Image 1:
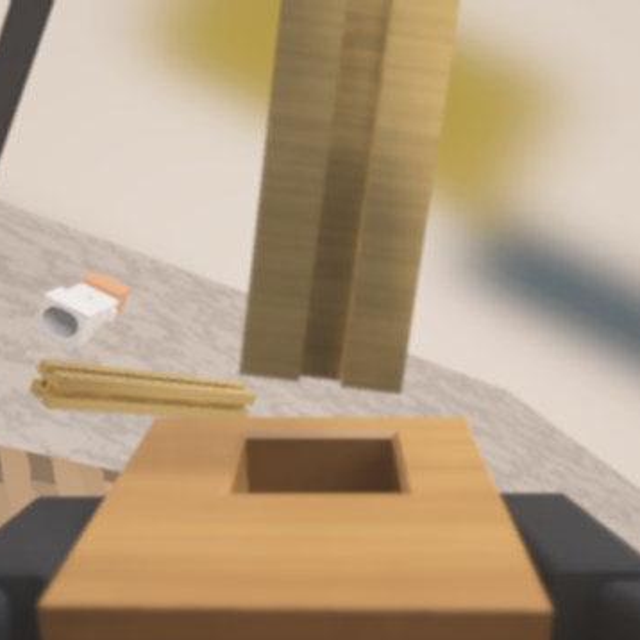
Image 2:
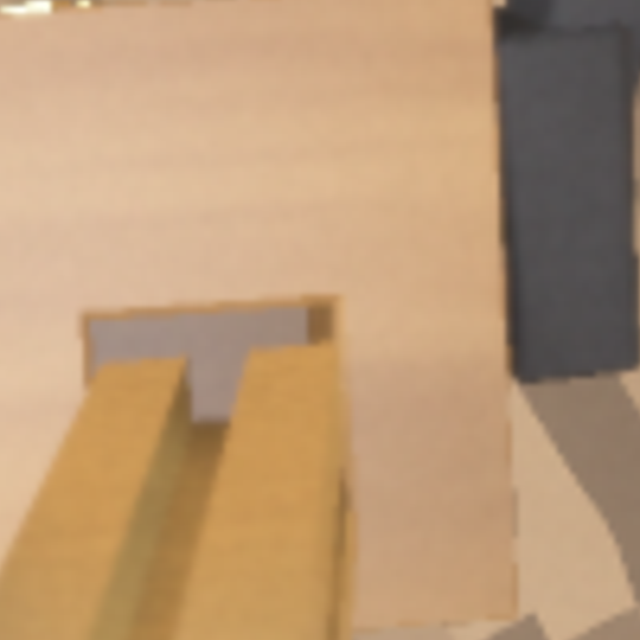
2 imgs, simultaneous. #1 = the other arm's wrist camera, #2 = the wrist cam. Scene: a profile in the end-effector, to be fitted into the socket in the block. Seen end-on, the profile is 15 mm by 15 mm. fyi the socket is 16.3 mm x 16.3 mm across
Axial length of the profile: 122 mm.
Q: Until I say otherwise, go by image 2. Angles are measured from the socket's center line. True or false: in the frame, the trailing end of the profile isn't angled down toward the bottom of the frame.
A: False

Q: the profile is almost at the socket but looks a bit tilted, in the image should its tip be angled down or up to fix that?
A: its tip should be angled down.

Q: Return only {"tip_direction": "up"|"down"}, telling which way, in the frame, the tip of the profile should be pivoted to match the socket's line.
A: {"tip_direction": "down"}

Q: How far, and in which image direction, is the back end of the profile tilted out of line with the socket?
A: 7° to the left

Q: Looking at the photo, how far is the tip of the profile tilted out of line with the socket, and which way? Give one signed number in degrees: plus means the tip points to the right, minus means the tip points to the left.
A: 7°

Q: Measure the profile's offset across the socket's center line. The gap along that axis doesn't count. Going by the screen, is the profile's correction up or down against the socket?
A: The correction is up on the screen.
